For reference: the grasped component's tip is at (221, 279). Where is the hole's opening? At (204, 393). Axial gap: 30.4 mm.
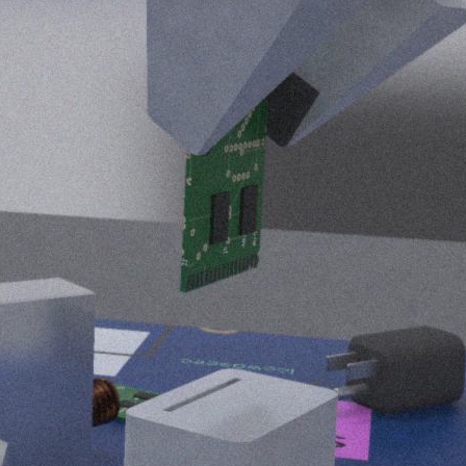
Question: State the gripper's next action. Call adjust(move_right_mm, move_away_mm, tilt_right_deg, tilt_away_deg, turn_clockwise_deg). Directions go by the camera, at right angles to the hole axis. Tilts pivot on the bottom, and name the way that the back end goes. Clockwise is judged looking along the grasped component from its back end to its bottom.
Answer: adjust(-3.0, 5.5, -1, 2, 0)
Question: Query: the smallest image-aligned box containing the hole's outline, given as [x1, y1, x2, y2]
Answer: [162, 377, 243, 411]
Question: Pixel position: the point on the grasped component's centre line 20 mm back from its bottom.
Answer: (225, 198)
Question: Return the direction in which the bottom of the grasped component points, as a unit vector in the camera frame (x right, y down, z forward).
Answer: [-0.04, 0.99, 0.13]
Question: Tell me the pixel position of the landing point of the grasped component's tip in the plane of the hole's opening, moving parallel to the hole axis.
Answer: (216, 401)
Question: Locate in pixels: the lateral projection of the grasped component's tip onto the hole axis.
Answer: (209, 273)
